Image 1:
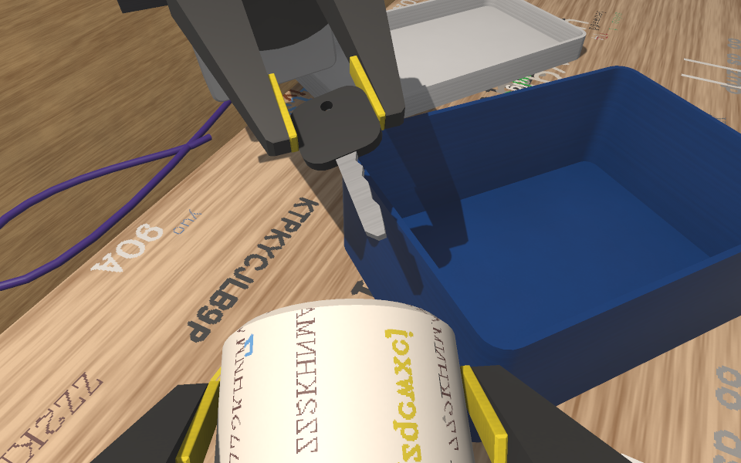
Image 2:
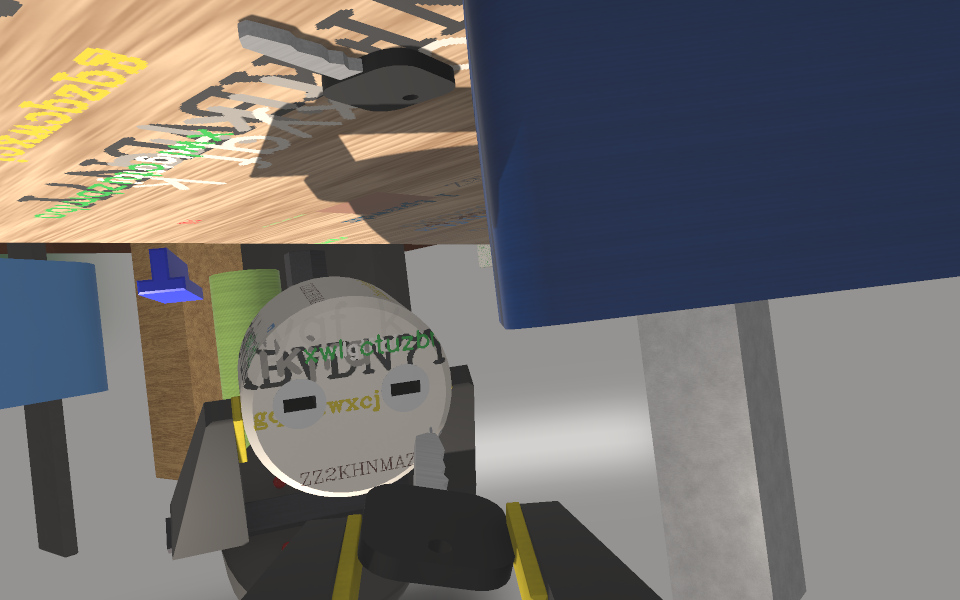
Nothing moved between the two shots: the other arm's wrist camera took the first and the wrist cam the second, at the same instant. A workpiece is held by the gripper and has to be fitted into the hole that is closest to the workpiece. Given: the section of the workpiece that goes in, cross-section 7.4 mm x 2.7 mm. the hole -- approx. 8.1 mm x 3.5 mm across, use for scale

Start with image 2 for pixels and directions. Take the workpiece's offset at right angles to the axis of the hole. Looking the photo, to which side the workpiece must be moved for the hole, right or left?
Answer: Right
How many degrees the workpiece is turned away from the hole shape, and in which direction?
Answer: 13.3° clockwise
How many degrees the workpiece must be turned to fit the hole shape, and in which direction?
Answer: 13.3° counterclockwise
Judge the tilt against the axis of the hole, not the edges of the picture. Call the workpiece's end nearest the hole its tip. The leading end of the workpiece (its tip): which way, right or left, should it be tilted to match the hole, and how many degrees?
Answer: Left, 15.4°
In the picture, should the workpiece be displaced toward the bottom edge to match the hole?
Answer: No
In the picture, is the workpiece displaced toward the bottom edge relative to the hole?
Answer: Yes
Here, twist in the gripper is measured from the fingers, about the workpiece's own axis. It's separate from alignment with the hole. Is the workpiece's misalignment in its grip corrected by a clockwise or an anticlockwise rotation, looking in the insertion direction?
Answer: Anticlockwise
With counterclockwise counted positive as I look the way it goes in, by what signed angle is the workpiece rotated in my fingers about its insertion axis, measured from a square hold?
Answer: -13.3°
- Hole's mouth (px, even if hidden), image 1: [396, 339]
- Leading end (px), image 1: [382, 237]
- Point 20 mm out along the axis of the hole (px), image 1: [389, 268]
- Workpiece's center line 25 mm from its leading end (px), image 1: [352, 168]
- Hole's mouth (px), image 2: [405, 388]
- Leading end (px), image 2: [430, 438]
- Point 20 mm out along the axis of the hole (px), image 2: [426, 412]
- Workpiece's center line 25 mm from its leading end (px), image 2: [433, 487]
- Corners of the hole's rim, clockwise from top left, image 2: [390, 384], [420, 379], [420, 391], [391, 396]
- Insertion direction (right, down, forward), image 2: [-0.35, -0.18, 0.92]
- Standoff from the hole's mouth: 27.9 mm
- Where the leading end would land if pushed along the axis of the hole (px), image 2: [400, 400]
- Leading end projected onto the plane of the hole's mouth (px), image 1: [391, 335]
